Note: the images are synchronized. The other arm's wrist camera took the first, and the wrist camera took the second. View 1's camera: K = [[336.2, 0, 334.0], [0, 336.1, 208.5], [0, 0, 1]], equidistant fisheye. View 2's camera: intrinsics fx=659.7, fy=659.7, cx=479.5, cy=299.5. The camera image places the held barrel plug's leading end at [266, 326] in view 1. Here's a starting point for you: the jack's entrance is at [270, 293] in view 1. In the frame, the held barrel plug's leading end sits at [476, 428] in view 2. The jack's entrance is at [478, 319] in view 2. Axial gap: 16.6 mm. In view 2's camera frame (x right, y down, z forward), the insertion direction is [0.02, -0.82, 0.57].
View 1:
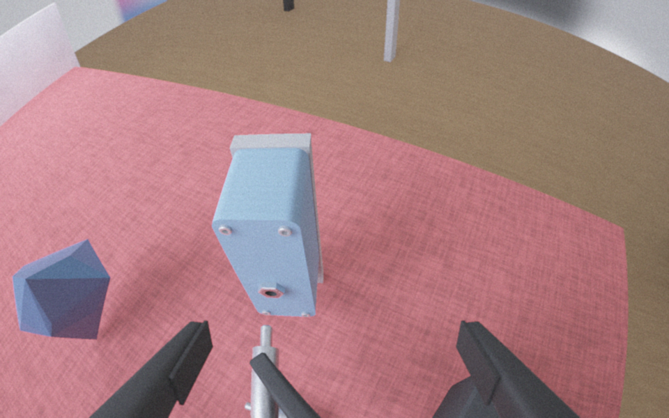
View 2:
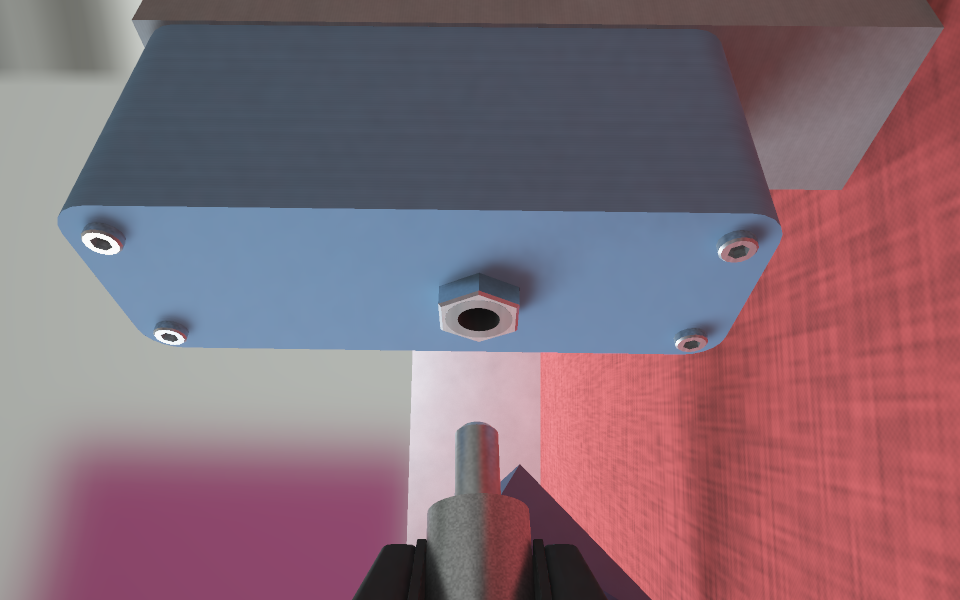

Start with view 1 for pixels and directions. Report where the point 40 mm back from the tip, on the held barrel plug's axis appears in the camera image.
[264, 413]

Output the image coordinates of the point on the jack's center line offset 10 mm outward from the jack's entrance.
[268, 312]

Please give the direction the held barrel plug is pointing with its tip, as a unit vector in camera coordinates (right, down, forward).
[-0.04, -0.80, 0.60]

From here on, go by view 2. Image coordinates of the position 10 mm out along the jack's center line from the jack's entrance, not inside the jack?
[477, 382]

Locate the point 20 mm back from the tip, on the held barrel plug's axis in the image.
[479, 595]

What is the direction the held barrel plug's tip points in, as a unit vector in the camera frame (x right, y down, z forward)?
[-0.02, -0.78, 0.63]

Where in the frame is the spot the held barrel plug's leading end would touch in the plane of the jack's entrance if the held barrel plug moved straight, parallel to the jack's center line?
[478, 319]

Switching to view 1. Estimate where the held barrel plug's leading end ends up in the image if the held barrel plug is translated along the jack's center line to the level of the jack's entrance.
[270, 293]

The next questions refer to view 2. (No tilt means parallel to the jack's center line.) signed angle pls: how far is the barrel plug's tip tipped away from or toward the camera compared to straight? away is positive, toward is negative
+4°

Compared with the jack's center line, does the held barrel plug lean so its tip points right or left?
Left

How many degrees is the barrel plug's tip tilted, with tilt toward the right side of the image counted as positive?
-2°

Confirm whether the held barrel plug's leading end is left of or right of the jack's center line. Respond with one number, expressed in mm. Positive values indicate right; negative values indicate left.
0.0
